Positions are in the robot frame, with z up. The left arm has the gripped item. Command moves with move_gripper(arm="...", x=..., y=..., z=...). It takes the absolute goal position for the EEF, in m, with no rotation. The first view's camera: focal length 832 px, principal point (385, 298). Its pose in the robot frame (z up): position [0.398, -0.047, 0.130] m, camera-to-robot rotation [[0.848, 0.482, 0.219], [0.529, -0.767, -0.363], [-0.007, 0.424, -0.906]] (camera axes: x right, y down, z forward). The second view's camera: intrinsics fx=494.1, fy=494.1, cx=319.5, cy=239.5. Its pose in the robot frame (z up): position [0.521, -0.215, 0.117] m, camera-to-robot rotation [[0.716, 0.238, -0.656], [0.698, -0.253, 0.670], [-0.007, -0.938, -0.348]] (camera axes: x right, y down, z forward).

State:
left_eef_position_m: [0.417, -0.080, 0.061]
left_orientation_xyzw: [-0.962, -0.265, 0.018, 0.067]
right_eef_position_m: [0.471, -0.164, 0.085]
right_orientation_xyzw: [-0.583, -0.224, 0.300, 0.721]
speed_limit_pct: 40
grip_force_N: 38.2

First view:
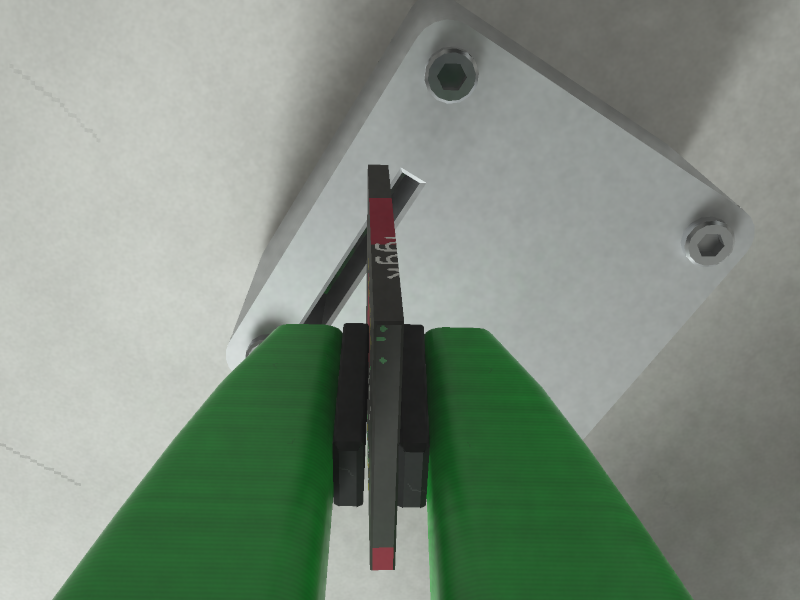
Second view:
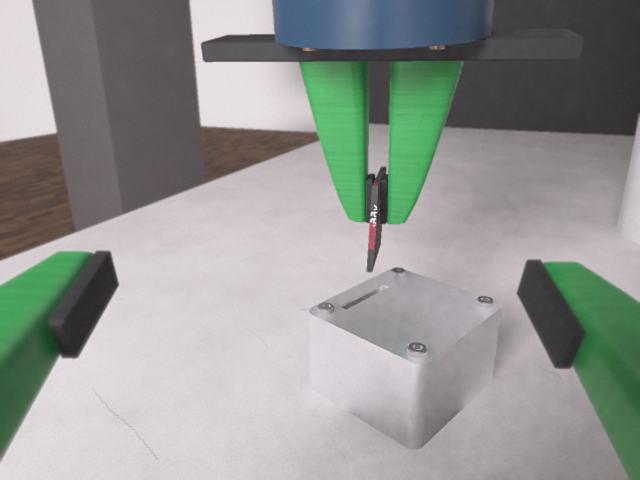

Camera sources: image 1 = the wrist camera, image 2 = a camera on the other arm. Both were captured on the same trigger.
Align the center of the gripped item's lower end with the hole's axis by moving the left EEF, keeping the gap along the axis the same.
move_gripper(arm="left", x=0.417, y=-0.085, z=0.061)
